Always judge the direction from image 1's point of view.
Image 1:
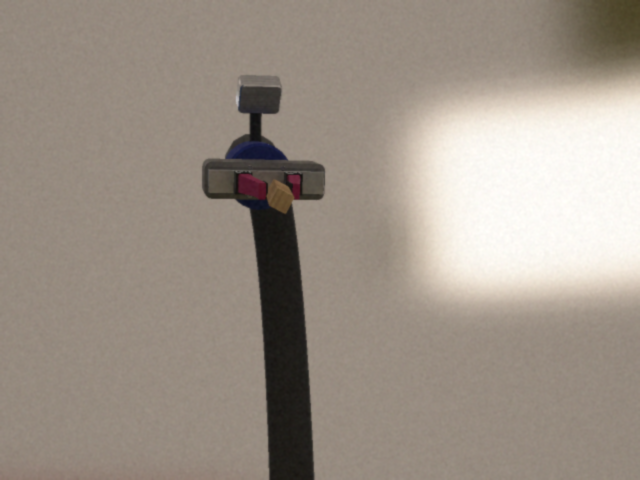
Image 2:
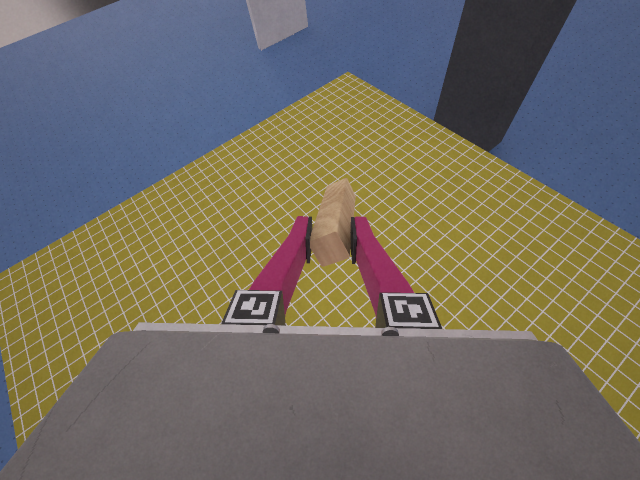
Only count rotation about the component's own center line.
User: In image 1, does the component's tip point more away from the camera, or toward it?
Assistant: toward

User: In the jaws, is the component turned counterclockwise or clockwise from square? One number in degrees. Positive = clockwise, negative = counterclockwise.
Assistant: 27
